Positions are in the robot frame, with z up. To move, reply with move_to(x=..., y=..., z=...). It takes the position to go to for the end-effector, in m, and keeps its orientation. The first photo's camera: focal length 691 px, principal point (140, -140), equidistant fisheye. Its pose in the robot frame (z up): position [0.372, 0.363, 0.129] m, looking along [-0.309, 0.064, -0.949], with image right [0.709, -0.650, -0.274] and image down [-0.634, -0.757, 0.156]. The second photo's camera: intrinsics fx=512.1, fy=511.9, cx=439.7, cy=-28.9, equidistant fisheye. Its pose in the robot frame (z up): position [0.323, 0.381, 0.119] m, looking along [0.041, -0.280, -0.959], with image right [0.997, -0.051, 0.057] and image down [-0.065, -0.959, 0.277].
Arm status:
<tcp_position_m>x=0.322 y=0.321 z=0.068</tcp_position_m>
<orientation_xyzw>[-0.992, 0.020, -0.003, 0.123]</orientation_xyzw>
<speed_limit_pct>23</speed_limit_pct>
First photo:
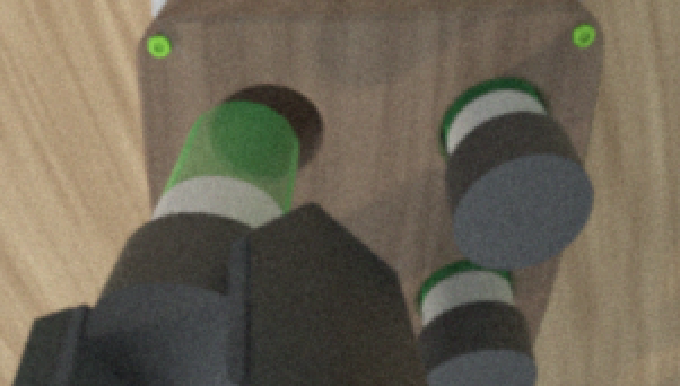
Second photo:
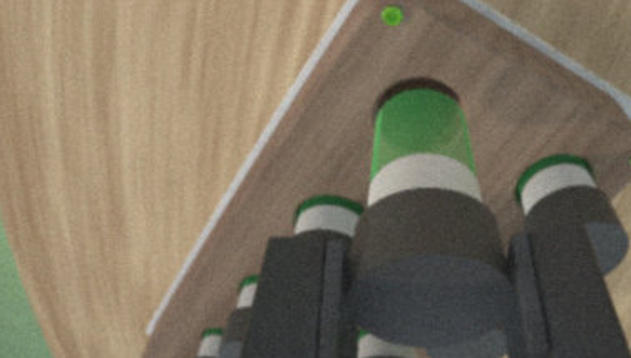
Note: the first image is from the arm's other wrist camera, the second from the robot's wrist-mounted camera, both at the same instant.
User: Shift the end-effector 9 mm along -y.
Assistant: move_to(x=0.322, y=0.312, z=0.068)
